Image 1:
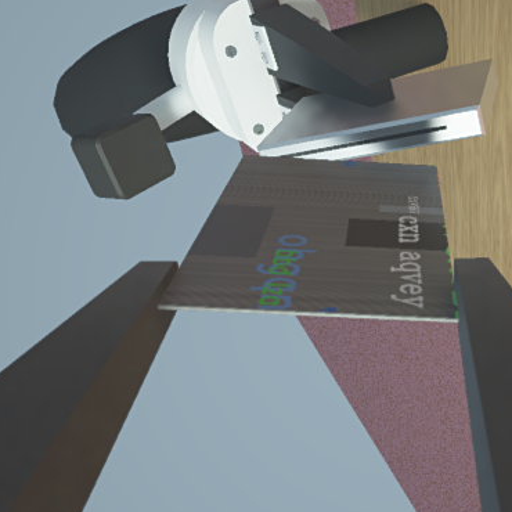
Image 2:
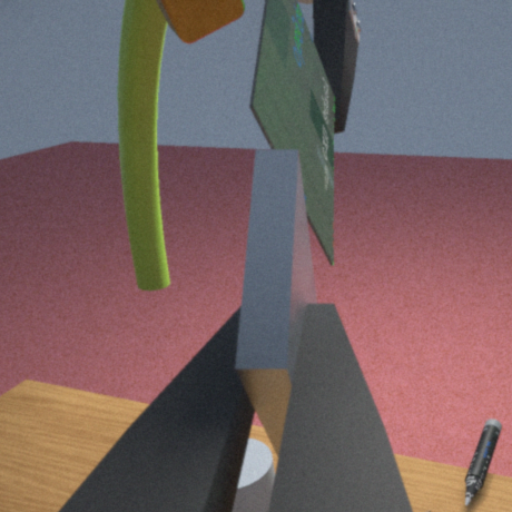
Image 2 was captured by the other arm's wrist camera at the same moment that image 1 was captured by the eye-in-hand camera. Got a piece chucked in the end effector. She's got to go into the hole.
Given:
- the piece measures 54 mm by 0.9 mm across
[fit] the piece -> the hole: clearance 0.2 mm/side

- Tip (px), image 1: (340, 161)
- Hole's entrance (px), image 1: (356, 143)
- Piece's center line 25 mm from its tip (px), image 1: (334, 193)
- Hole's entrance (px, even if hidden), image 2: (291, 232)
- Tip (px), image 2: (297, 197)
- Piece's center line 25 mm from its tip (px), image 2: (300, 137)
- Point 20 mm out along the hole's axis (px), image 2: (294, 170)
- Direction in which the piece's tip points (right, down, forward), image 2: [0.02, 0.80, -0.59]
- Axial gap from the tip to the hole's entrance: 8.8 mm
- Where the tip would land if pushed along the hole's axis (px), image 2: (295, 225)
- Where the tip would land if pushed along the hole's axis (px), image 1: (348, 150)

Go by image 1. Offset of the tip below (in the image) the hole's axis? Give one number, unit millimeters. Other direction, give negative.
2.1

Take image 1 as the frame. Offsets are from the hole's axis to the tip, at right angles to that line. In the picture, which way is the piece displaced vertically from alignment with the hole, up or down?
Down

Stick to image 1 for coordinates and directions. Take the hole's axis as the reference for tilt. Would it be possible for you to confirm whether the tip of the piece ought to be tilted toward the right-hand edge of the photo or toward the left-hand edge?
It ought to be tilted toward the right-hand edge.

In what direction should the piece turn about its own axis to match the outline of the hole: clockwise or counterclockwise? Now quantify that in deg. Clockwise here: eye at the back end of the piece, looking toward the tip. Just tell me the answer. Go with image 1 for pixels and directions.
17 deg counterclockwise

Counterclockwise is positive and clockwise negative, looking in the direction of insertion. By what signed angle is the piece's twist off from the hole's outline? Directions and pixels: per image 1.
-17°

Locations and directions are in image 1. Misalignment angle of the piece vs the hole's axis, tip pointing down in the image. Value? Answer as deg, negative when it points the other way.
4

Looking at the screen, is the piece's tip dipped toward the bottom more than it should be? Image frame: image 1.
Yes

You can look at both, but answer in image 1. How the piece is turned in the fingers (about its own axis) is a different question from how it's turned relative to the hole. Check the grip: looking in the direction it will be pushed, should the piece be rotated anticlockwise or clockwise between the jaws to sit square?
It should be rotated anticlockwise between the jaws.

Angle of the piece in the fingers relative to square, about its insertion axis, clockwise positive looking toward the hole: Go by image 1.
+4°

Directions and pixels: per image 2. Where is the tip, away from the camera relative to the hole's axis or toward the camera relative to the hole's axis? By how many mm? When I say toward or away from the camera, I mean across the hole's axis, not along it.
3.0 mm toward

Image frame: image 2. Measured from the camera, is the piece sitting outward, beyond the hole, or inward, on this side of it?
Inward

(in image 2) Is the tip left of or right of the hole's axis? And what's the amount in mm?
1.1 mm right

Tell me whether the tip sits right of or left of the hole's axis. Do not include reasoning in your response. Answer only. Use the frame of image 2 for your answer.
Right
